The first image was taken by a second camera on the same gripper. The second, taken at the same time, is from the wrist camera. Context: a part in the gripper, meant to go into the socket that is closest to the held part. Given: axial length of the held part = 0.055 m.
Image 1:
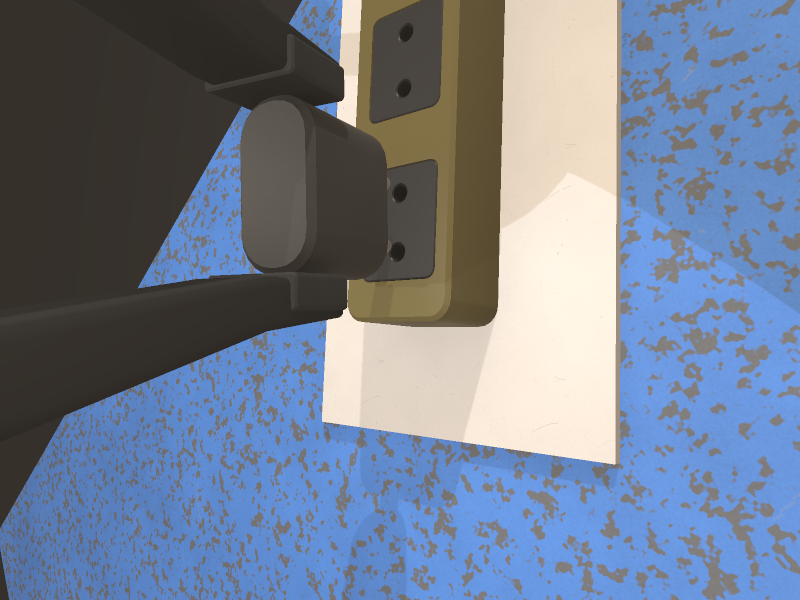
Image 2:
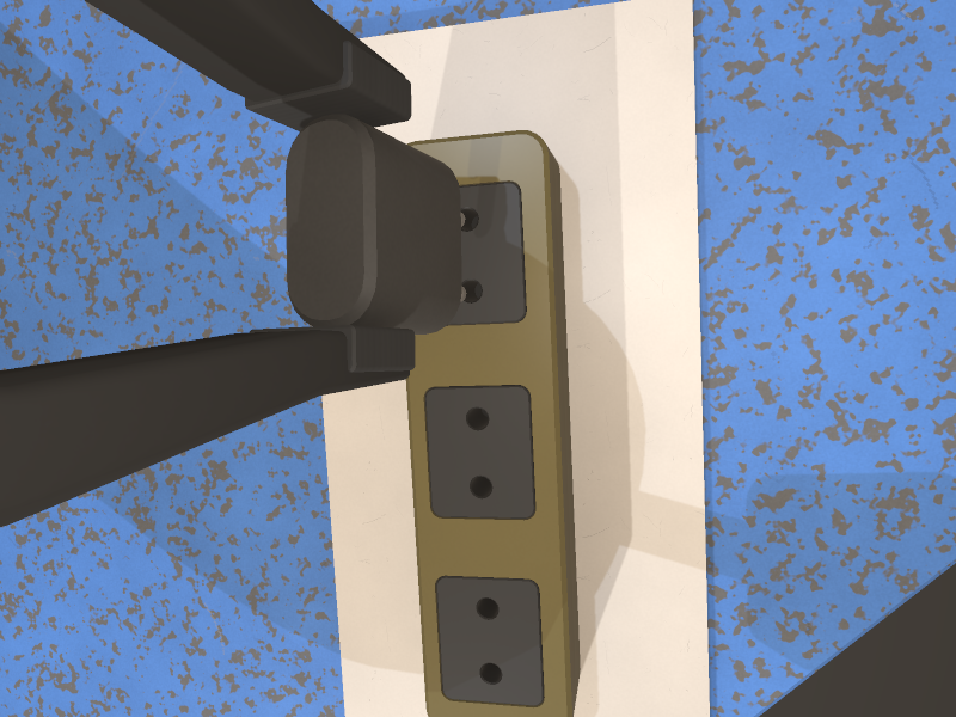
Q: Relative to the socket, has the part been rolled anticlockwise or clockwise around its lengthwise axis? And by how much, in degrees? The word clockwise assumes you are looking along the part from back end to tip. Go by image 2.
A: Clockwise, 0.1°
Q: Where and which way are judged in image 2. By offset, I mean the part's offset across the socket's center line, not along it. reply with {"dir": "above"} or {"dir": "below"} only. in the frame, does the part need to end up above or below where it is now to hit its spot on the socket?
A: {"dir": "above"}
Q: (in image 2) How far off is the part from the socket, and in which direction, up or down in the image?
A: 0.8 mm down
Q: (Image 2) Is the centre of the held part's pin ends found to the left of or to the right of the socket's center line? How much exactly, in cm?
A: Left, 0.08 cm
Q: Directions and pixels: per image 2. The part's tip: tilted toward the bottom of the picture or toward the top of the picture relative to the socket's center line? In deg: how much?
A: Down, 5.1°
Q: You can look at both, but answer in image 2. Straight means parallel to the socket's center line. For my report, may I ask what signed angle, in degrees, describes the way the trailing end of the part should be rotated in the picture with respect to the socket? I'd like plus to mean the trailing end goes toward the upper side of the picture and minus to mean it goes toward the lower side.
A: -5.1°
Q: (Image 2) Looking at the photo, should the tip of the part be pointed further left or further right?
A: It should be pointed further left.
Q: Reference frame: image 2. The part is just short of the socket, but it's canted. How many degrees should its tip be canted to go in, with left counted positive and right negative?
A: +13.7°
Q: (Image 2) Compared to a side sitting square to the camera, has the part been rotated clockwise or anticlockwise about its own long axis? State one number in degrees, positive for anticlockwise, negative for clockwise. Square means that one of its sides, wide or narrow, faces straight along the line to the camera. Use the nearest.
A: 17.8
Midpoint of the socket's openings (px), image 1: (398, 222)
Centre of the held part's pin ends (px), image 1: (385, 215)
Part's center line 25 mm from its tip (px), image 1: (342, 203)
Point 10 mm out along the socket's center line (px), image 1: (377, 216)
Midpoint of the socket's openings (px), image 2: (468, 255)
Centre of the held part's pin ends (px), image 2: (459, 257)
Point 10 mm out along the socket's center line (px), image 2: (459, 253)
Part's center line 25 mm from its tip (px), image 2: (407, 243)
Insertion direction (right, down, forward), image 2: [0.22, -0.10, 0.97]
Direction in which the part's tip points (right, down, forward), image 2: [0.44, 0.00, 0.90]
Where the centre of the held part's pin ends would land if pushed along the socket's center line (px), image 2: (465, 258)
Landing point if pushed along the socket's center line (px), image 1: (400, 219)
